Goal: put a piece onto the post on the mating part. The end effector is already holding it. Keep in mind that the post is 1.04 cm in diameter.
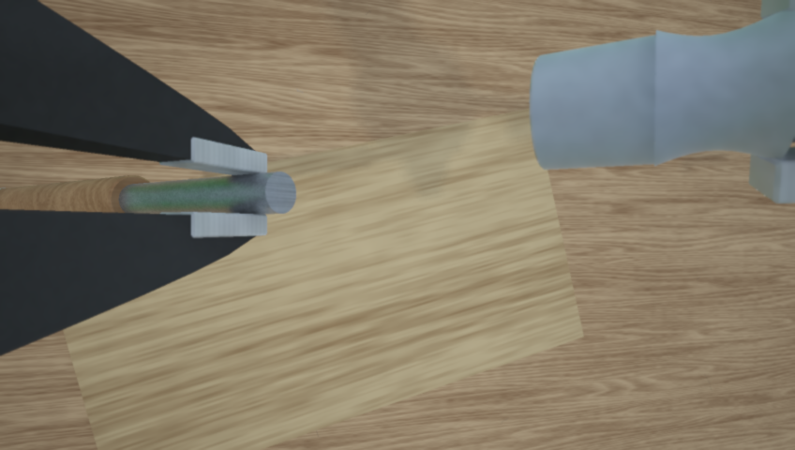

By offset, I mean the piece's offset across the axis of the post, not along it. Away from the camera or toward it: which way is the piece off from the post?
toward
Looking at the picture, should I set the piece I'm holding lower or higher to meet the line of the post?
lower
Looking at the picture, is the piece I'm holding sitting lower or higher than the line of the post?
higher
